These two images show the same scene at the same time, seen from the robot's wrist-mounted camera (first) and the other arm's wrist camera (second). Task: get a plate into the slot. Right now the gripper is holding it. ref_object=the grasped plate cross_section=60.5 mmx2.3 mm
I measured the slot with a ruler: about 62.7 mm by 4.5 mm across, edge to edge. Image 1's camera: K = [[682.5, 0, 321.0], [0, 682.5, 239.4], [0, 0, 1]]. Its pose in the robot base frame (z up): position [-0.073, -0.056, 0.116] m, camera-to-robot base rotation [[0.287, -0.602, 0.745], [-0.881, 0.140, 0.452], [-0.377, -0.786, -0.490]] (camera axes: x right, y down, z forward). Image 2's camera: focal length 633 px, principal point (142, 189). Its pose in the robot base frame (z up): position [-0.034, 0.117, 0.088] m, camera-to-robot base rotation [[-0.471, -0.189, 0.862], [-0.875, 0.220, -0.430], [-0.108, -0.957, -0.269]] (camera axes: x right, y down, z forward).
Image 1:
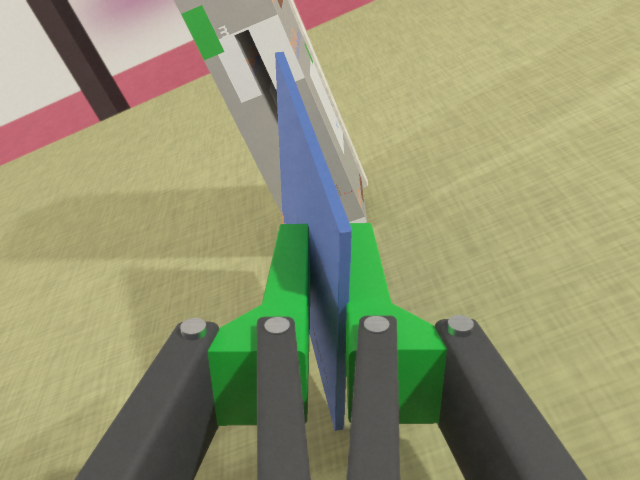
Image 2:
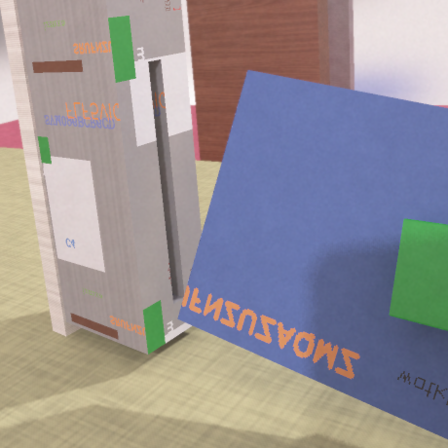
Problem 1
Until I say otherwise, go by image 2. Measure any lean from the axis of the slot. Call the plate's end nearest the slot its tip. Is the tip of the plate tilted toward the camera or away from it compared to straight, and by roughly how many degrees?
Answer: Toward the camera, 12°

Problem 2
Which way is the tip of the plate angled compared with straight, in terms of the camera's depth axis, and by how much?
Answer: Toward the camera, 12°

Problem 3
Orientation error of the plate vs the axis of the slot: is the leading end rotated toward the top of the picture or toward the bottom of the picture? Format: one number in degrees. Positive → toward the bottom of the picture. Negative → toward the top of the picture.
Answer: -8

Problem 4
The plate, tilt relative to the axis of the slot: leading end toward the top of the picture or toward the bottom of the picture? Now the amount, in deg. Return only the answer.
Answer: up, 8°

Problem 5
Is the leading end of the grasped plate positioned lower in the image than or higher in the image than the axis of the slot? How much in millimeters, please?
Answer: lower, 0.8 mm

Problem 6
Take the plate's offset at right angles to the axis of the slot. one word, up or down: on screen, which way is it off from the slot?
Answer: down

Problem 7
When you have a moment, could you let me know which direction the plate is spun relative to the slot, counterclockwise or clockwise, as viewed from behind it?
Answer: Clockwise
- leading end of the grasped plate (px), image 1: (283, 150)
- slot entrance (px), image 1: (285, 128)
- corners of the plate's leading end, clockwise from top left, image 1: (274, 53), (283, 52), (290, 230), (282, 231)
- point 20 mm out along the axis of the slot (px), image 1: (282, 155)
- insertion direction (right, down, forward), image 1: [0.00, -0.53, 0.85]
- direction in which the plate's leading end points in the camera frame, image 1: [-0.20, -0.63, 0.75]
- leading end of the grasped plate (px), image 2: (213, 196)
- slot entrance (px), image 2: (167, 186)
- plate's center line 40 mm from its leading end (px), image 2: (385, 251)
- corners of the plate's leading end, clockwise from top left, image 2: (246, 71), (250, 73), (182, 316), (177, 317)
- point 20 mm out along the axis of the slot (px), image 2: (232, 196)
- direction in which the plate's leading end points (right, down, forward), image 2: [-0.81, -0.27, 0.52]
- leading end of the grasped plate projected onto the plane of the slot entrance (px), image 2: (166, 189)
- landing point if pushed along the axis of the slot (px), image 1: (285, 130)

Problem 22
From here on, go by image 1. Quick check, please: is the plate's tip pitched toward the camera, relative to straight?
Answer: Yes
